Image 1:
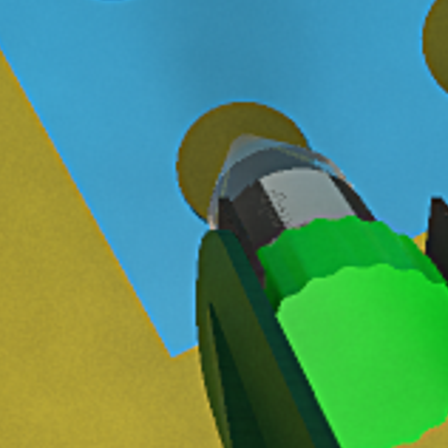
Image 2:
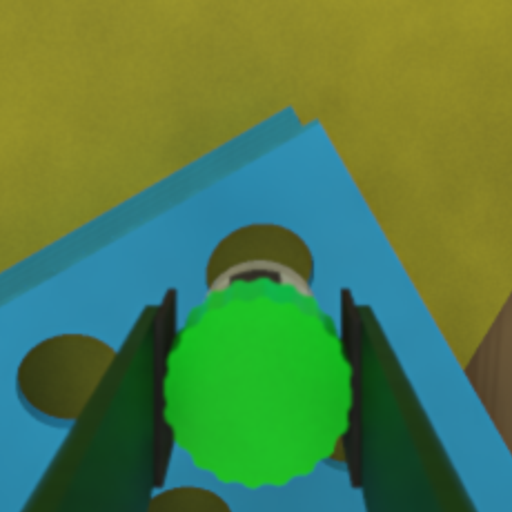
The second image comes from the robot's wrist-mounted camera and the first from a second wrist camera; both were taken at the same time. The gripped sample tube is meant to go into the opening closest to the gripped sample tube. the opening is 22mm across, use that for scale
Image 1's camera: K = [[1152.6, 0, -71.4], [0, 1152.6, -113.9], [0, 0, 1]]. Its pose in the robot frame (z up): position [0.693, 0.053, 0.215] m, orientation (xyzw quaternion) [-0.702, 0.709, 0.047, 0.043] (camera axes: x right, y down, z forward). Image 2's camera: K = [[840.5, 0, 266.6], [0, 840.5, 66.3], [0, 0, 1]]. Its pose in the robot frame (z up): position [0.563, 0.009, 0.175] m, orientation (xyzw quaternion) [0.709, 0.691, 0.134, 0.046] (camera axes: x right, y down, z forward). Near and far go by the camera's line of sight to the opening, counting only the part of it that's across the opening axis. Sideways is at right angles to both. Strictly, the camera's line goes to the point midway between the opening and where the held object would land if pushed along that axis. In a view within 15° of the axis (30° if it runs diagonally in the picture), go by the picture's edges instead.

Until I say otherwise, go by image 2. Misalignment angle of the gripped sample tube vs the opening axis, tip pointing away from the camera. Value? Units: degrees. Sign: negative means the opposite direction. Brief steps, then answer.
Tip at [260, 291]
50 mm back along its center line: [258, 385]
If it were straight, that would be at [302, 467]
The difference has a component of 80.8 px closer to the camera
At about 5.95 px/mm, that's 80.8 / 5.95 = 13.6 mm
Its tail end leans asin(13.6 / 50) = 16° that way, so its tip points farther from the camera
So: 16
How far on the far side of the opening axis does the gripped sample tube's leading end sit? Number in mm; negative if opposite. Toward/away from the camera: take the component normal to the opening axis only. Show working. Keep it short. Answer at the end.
Image 2: tip at [260, 291], opening at [260, 273]
Image 1: tip at [246, 149], opening at [245, 169]
Let g be the gap along the axis, d the offset away from image 2's camera, and s the offset to the right in image 2
s ≈ -0.8 mm
In image 2 it looks 3.4 mm out along the axis: 0.49 g + 0.87 d = 3.4
In image 1 it looks -2.6 mm out along the axis: 0.27 g - 0.92 d - 0.3 s = -2.6
Solving: g = 1.0 mm, d = 3.4 mm
So: 3.4
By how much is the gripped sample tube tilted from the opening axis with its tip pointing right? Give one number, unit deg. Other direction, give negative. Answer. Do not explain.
4
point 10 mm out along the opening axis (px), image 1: [254, 185]
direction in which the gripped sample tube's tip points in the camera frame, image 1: [0.00, -0.26, 0.97]
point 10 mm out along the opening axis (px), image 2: [266, 299]
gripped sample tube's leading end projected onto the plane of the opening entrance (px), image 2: [260, 289]
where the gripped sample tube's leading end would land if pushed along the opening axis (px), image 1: [245, 148]
